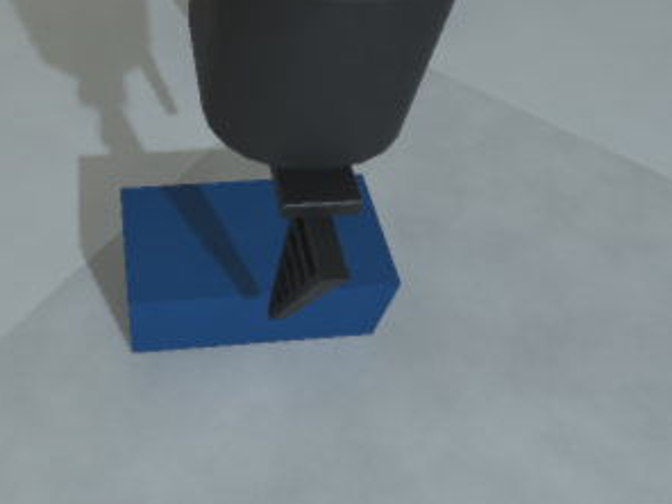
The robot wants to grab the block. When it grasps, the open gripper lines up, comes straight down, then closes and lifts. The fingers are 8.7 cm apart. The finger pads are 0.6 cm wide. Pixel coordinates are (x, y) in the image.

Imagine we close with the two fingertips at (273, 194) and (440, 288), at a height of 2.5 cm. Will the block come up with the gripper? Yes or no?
No
